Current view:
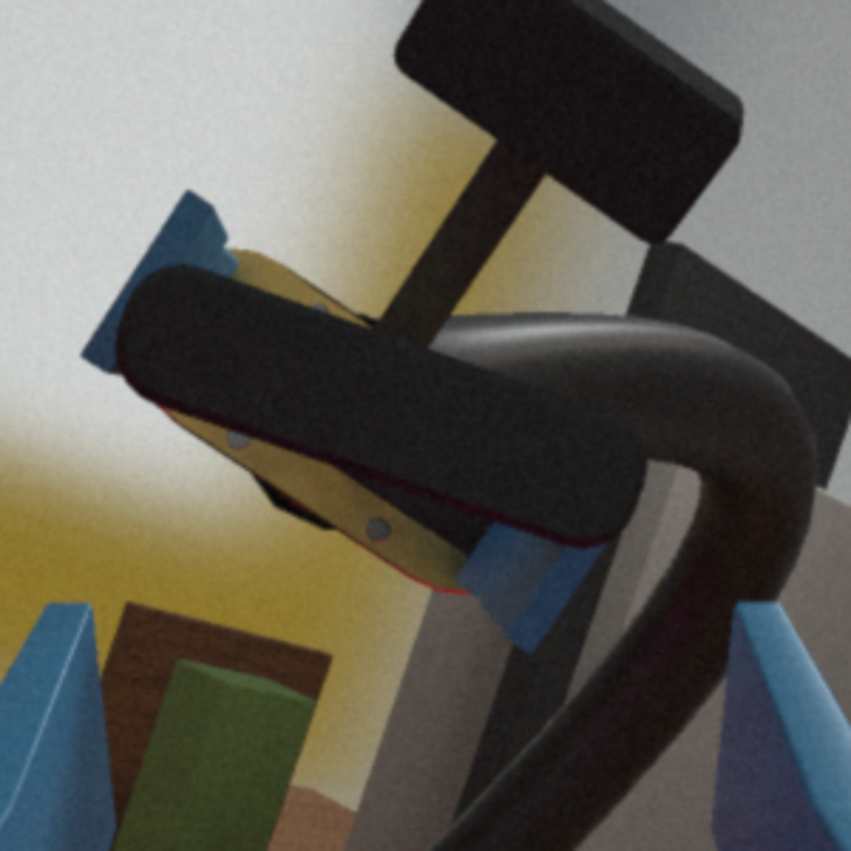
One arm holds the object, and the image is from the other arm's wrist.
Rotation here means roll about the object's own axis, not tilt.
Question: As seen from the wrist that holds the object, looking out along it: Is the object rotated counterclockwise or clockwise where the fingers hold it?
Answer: Clockwise
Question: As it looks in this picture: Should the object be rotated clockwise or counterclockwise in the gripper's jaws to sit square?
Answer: Clockwise
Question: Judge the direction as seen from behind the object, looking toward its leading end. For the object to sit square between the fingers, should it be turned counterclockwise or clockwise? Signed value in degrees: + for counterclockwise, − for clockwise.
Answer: 15
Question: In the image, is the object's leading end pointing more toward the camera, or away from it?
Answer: Toward
